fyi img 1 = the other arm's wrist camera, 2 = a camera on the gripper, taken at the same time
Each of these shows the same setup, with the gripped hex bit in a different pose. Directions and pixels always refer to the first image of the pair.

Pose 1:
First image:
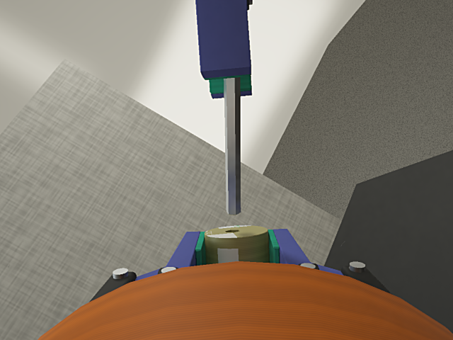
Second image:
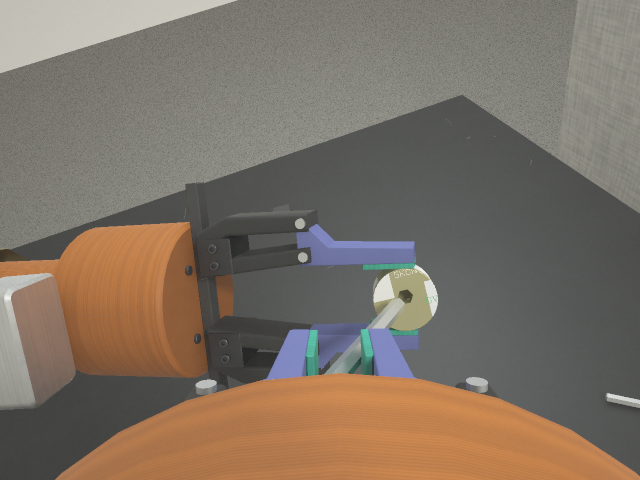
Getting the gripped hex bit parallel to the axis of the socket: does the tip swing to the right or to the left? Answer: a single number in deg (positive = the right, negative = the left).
+2

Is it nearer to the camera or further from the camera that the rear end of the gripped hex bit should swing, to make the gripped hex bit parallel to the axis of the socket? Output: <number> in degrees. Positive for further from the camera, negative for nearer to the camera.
+19

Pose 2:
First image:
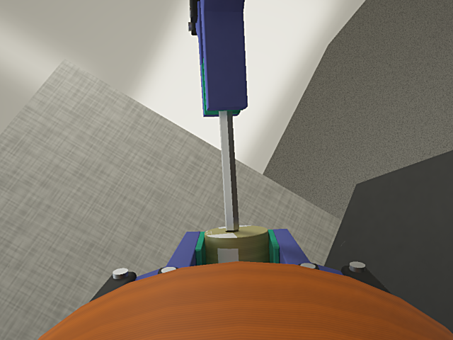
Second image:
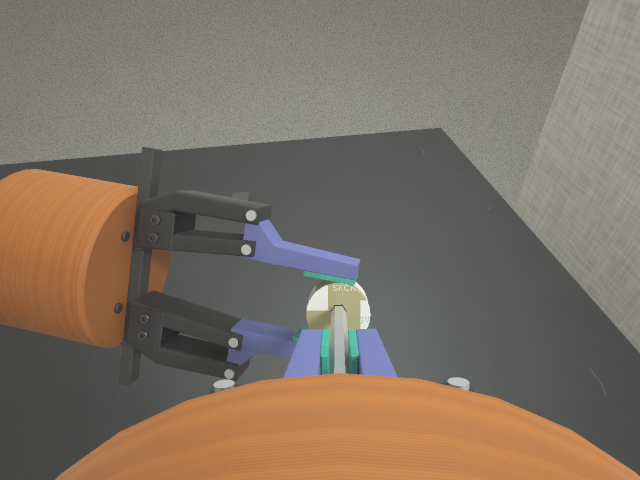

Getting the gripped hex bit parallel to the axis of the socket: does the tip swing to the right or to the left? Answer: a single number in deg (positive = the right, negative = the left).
0

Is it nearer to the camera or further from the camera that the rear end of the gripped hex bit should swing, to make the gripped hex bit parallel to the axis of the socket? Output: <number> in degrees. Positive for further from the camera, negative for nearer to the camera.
0

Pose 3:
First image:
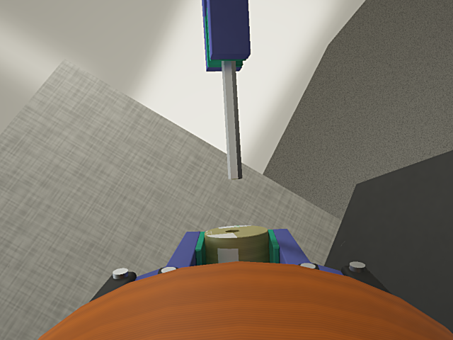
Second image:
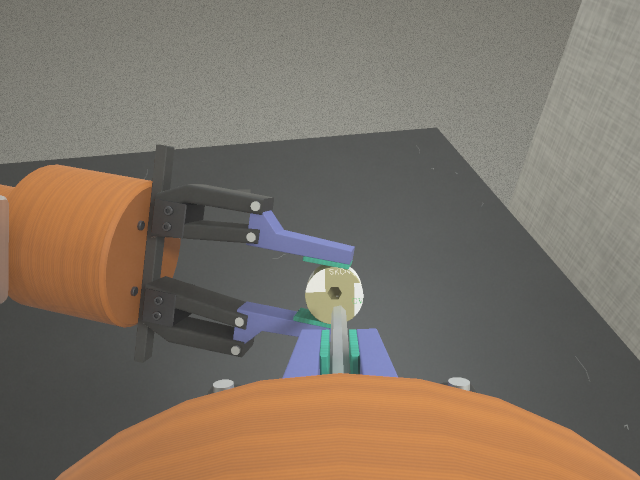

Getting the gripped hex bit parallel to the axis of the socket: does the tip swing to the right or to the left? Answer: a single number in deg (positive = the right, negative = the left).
0

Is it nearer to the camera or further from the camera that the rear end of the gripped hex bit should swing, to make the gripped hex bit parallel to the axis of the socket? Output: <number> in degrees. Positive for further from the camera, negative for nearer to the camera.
0

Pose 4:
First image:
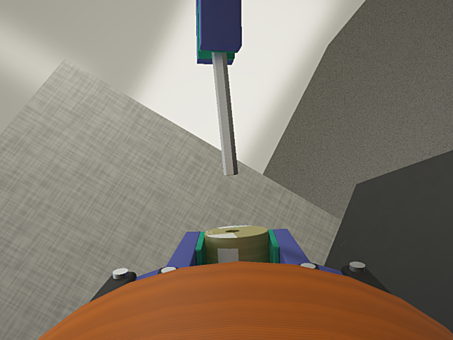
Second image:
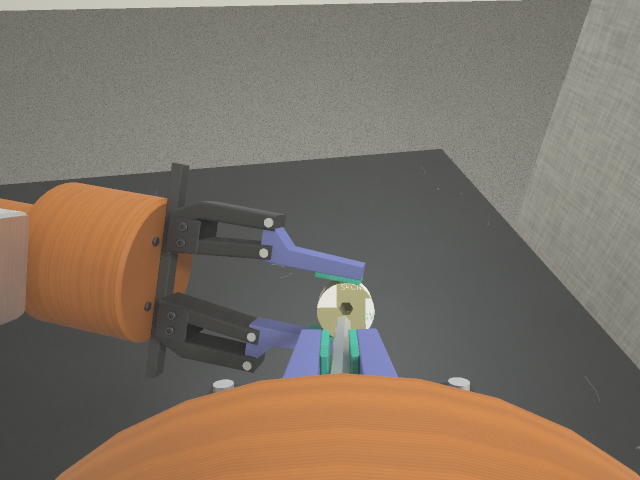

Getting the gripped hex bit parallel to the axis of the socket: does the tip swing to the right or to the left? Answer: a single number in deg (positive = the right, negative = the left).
-2

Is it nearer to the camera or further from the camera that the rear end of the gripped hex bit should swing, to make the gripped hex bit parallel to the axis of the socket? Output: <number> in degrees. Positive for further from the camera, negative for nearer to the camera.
+2

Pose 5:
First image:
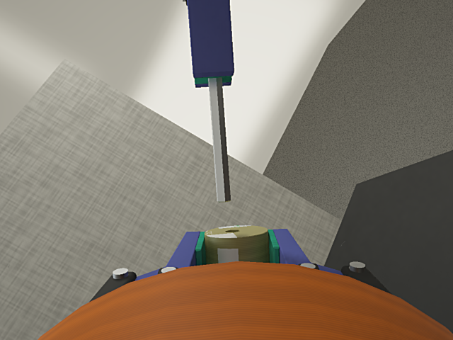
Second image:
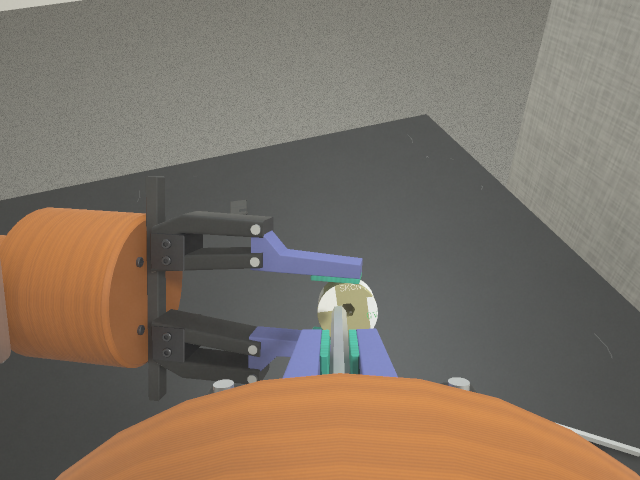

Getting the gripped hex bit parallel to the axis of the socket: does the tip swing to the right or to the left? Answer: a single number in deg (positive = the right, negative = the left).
-1

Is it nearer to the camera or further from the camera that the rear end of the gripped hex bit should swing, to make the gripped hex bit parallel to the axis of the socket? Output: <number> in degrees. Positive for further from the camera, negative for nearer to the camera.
+1

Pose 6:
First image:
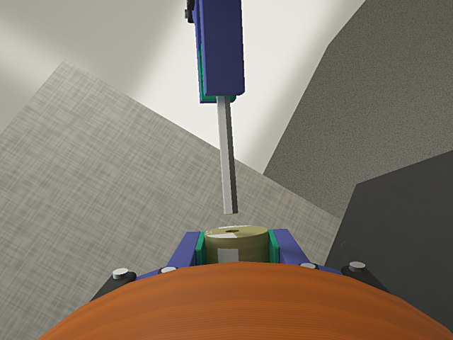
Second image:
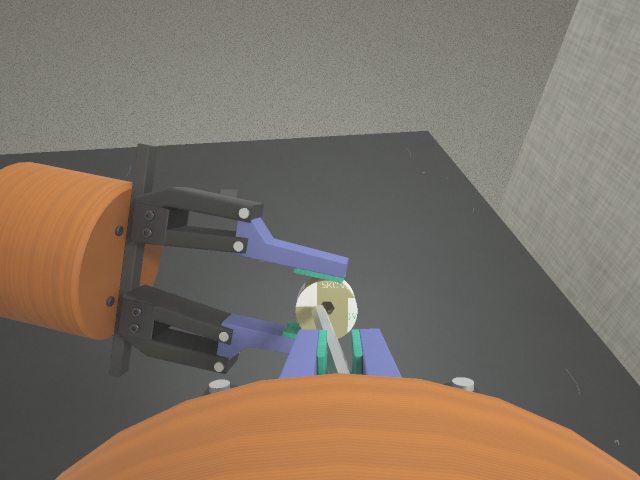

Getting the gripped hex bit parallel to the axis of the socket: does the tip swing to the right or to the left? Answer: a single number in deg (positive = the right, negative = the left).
-1

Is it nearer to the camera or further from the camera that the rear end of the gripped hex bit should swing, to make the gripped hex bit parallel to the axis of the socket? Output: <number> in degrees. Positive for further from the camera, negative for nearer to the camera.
-6
